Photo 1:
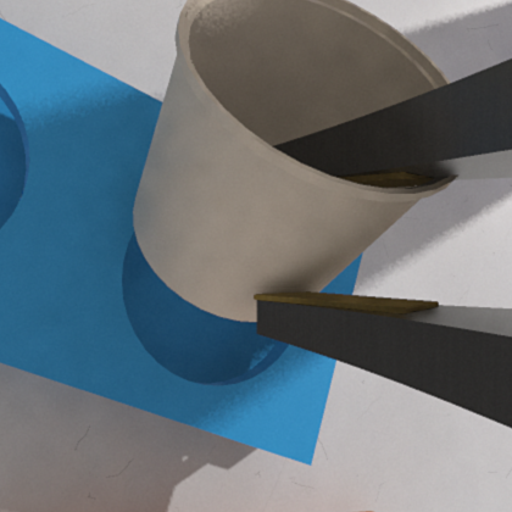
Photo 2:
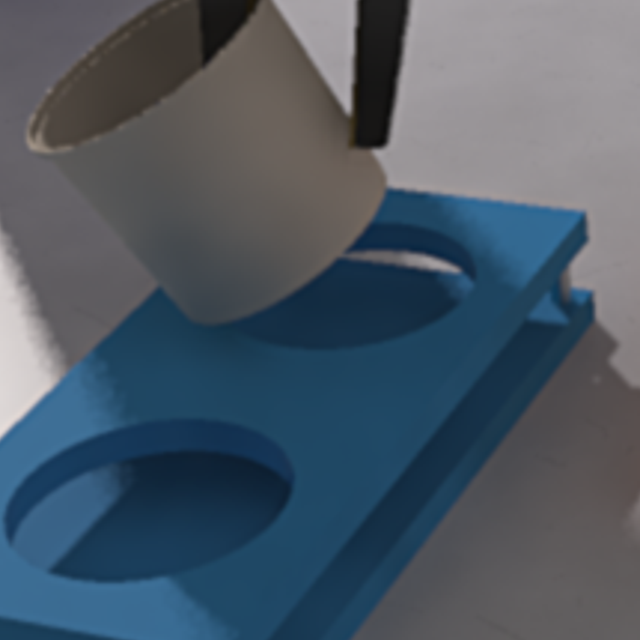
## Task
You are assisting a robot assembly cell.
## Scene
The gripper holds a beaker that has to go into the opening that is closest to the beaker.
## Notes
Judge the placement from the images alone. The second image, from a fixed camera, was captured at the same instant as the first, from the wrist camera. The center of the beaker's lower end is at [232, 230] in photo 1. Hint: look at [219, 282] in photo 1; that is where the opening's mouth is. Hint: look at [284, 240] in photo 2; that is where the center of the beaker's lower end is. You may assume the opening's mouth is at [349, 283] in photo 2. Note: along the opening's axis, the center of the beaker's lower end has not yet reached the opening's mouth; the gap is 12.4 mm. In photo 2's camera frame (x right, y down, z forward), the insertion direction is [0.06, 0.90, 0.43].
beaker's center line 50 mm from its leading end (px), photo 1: [329, 72]
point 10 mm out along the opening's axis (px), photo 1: [236, 279]
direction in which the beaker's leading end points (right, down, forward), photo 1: [-0.29, 0.57, 0.77]
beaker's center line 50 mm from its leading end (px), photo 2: [148, 60]
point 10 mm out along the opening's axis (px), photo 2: [343, 242]
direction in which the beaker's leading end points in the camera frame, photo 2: [0.50, 0.76, 0.41]
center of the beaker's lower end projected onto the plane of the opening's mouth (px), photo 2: [291, 291]
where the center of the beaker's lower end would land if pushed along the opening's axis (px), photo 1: [211, 237]
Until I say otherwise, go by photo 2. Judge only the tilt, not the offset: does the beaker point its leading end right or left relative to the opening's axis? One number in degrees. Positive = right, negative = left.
26.4
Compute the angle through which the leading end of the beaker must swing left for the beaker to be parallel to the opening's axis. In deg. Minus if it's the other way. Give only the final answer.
26.4
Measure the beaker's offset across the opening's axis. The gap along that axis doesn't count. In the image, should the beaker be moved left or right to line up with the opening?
Right
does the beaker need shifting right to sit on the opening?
yes
